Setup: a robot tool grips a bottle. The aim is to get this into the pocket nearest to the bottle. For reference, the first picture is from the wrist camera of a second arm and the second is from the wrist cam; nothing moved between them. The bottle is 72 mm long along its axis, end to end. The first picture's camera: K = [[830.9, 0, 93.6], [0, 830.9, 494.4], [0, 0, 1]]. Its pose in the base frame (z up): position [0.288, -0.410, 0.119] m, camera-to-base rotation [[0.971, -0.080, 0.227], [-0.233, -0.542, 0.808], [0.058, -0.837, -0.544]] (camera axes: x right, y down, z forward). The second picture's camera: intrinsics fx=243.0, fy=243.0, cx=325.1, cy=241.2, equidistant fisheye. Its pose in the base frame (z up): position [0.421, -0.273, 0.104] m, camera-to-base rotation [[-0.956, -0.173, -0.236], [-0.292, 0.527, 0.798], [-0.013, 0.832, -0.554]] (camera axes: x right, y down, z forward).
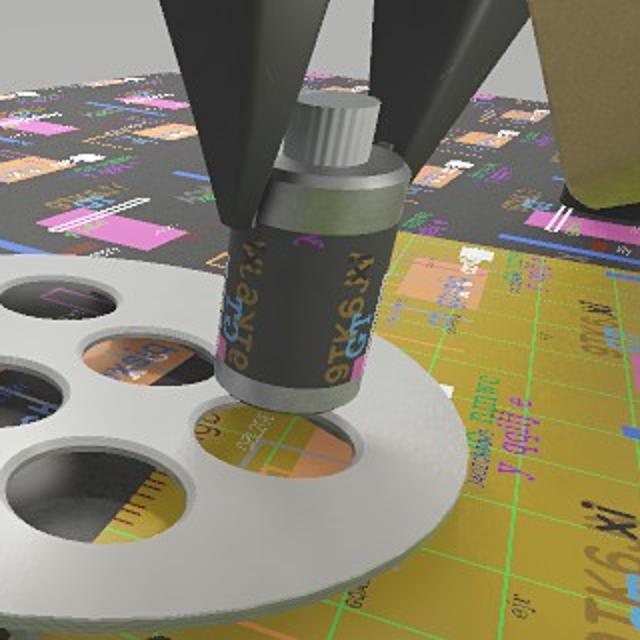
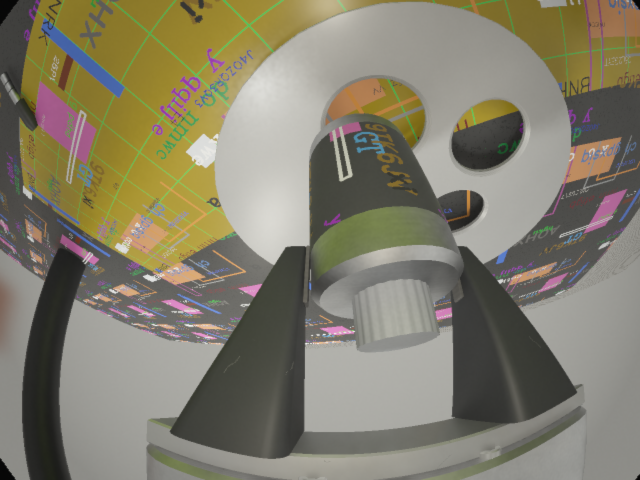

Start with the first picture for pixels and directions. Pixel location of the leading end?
x=284, y=382
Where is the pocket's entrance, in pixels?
x=274, y=431
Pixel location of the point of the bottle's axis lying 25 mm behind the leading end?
x=300, y=296
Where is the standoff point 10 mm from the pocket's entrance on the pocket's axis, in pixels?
x=281, y=398
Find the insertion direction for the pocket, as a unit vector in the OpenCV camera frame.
[-0.06, 0.84, 0.54]
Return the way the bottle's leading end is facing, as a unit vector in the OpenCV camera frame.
[-0.02, 0.80, 0.60]
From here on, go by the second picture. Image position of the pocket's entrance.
x=377, y=127
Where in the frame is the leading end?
x=358, y=155
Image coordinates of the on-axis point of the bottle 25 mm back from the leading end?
x=369, y=197
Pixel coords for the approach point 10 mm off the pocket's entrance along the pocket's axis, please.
x=381, y=140
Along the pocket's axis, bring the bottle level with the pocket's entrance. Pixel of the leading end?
x=356, y=142
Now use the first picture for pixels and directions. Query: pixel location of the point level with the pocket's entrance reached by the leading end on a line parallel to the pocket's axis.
x=278, y=413
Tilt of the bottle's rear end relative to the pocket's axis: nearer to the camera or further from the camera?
nearer
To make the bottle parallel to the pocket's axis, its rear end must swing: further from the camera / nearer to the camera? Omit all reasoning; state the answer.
further
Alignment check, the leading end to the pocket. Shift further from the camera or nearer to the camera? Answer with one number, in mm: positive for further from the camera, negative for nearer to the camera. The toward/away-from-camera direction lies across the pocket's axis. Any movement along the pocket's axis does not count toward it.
-11.5
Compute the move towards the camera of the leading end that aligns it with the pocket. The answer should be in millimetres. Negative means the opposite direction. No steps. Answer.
11.5
